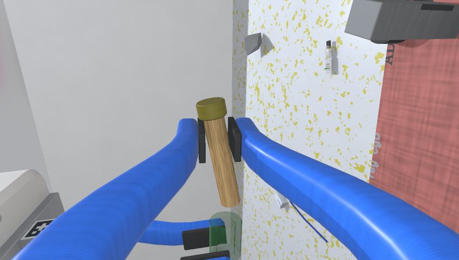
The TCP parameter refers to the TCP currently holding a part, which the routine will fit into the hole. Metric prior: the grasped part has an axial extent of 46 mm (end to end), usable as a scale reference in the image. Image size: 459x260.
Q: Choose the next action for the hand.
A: Tilt the part's tail end 11° to the right, pivoting on its tip. Shift the part 2 mm to the left and 3 mm further from the camera. Then push it straight in.
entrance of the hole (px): x=225, y=221
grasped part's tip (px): x=230, y=201
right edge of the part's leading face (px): x=240, y=200
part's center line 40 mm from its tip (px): x=212, y=115
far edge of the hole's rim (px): x=226, y=215
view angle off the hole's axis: 53°
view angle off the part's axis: 56°
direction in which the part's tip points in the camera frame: [0.17, 0.92, 0.34]
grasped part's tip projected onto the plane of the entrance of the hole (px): x=230, y=225
